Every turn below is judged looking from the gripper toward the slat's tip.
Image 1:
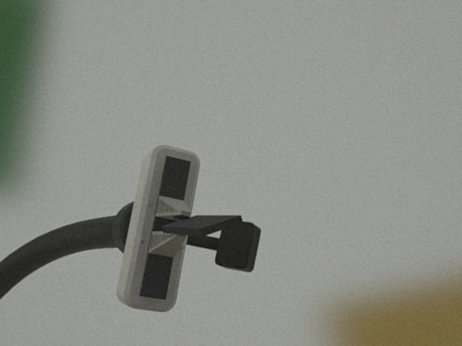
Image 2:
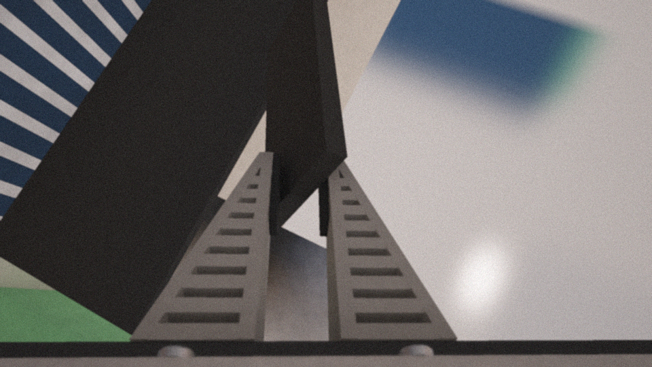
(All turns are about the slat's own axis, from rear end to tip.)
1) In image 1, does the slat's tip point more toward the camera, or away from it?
Toward
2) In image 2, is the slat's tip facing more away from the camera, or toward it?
Away
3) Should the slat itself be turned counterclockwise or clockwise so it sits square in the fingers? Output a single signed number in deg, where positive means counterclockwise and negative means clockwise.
+28
